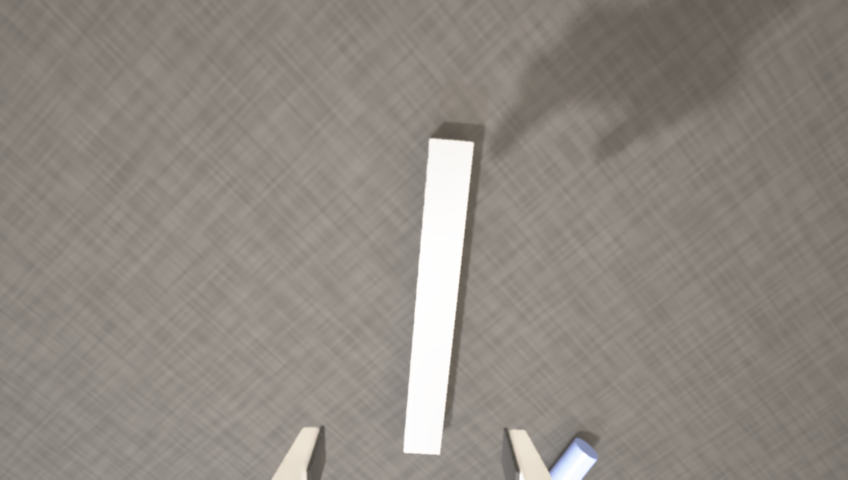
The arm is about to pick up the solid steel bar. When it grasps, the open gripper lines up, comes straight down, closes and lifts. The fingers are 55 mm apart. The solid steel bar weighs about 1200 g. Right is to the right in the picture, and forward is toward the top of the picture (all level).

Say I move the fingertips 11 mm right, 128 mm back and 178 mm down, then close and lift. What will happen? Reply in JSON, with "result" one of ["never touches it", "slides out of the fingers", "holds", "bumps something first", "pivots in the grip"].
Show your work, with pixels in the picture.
Open fingertips: (397, 419) and (467, 420)
Their height above the table: 7 mm
Way in: clear.
The fingers overlap it by 16 mm from their tips.
Width at the pads: 27 mm
Once gripped, the pads press on it head-on.
Weight: about 1200 g
Center of mass: (434, 305), 99 mm horizontally from the middle of where it's gripped
That's more twist than the pads can resist.
Answer: {"result": "pivots in the grip"}

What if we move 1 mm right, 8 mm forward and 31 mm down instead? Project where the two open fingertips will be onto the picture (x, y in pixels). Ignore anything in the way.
(344, 367) and (491, 369)

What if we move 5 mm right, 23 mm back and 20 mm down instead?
(352, 458) and (501, 459)

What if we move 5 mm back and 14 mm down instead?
(335, 426) and (493, 428)

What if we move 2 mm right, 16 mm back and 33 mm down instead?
(350, 417) and (489, 419)

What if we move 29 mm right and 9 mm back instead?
(418, 465) and (591, 467)
